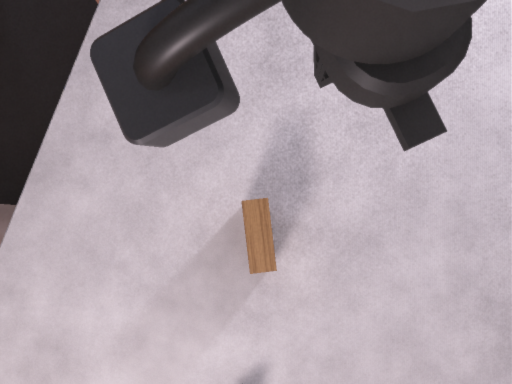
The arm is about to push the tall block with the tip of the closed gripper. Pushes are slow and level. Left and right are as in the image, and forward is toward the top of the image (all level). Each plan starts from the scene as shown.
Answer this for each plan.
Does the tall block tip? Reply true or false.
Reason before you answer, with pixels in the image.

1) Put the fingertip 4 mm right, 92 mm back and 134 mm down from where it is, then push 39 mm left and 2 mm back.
Center of mass: [258, 234]
Path: [307, 233] to [261, 235]
The push is 66 mm up, and the edge of the base is 11 mm past the center of mass.
Tipping takes table friction over about 0.2, and most tables have more.
Answer: true

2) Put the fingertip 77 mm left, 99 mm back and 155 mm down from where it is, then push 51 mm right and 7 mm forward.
Center of mass: [258, 234]
Path: [212, 241] to [270, 233]
The push is 44 mm up, and the edge of the base is 11 mm past the center of mass.
Tipping takes table friction over about 0.2, and most tables have more.
Answer: true

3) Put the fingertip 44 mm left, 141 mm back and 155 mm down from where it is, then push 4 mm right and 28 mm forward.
Center of mass: [258, 234]
Path: [250, 289] to [255, 257]
The push is 45 mm up, and the edge of the base is 27 mm past the center of mass.
Tipping takes table friction over about 0.6, and most tables have less.
Answer: false
